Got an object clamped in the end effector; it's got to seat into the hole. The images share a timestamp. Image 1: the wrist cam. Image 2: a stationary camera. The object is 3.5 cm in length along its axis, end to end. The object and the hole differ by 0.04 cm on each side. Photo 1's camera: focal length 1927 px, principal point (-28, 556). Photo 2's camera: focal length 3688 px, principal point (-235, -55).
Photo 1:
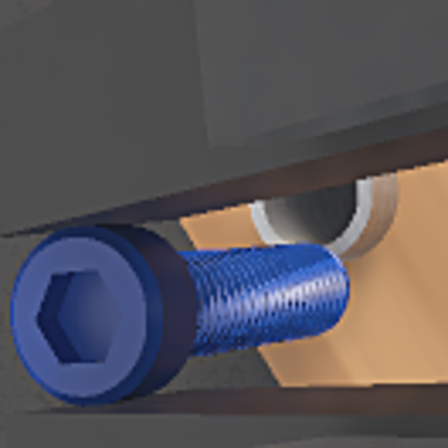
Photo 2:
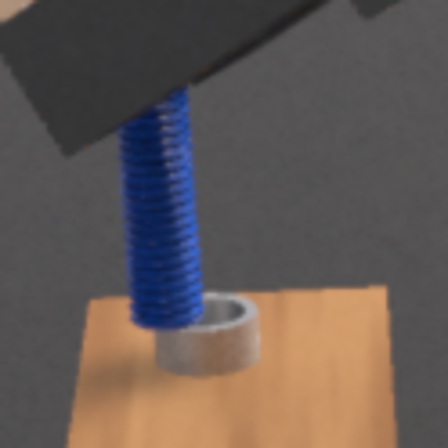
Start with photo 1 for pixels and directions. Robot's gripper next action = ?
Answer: Shift the object 8 mm toward the top of the picture. Then push it straight in.
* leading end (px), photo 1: (308, 290)
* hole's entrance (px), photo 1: (309, 195)
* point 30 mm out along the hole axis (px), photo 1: (122, 201)
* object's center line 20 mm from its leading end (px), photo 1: (189, 304)
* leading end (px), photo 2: (166, 318)
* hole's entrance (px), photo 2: (204, 311)
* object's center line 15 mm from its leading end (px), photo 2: (157, 183)
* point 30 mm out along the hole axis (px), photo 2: (186, 42)
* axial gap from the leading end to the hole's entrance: 2 mm
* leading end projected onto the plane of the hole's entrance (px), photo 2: (167, 336)
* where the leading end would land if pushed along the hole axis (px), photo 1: (318, 288)
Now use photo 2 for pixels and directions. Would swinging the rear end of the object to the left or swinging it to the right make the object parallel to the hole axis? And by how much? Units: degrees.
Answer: 0.0°
